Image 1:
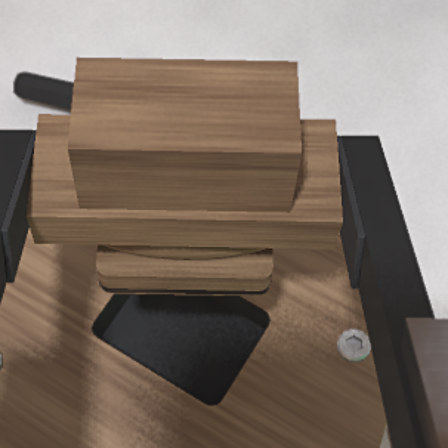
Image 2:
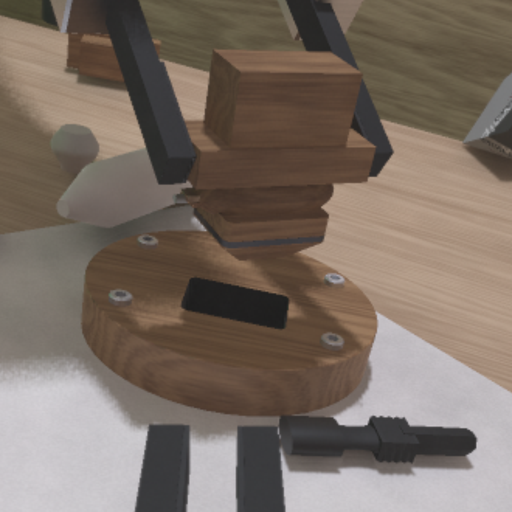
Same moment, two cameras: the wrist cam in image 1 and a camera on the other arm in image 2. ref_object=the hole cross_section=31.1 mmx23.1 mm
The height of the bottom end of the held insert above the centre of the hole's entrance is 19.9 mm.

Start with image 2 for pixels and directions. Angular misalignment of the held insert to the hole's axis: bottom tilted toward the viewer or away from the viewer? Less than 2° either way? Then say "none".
away
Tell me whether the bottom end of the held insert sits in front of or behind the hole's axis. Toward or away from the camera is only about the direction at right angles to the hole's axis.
in front
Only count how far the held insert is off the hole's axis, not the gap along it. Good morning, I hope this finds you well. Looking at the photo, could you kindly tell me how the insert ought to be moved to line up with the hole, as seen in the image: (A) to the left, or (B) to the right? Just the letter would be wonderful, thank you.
A
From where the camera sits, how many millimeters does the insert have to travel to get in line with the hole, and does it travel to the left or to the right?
2.0 mm, to the left
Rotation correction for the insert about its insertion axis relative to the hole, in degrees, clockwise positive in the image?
+31.4
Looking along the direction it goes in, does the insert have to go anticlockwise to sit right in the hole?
No
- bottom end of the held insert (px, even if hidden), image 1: [185, 254]
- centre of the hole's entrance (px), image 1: [180, 323]
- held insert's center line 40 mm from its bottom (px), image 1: [185, 139]
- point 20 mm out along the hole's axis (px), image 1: [176, 287]
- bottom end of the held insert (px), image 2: [254, 249]
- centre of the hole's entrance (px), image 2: [236, 302]
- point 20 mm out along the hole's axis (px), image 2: [248, 238]
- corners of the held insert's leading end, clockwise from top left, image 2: [221, 242], [268, 238], [286, 257], [238, 260]
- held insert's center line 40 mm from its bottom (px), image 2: [281, 101]
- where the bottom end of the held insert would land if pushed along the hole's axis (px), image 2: [241, 313]
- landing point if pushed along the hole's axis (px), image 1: [189, 292]
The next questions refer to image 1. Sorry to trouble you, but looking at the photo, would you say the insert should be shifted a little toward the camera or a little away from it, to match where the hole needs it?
toward
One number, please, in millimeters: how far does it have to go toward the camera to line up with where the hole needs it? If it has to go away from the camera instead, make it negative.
+6.5 mm
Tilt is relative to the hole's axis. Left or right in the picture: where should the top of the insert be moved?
Left
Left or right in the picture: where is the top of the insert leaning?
Right
